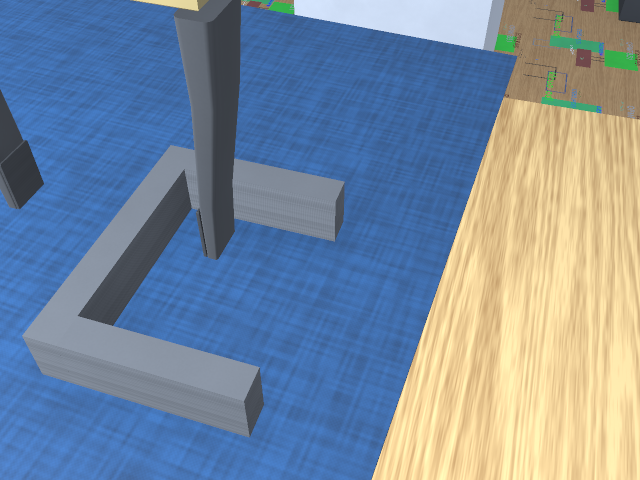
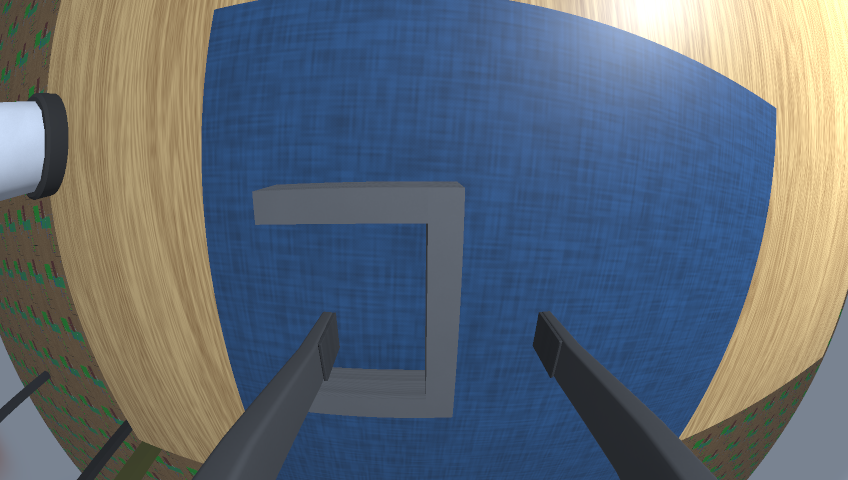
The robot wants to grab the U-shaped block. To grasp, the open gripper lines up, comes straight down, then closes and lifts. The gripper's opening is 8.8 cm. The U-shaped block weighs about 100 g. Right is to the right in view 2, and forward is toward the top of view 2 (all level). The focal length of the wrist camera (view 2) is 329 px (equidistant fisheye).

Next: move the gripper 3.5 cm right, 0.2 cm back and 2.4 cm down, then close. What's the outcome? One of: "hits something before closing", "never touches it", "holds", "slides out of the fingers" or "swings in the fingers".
holds

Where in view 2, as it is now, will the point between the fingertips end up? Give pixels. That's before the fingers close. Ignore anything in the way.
[502, 308]

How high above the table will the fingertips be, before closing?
1.3 cm
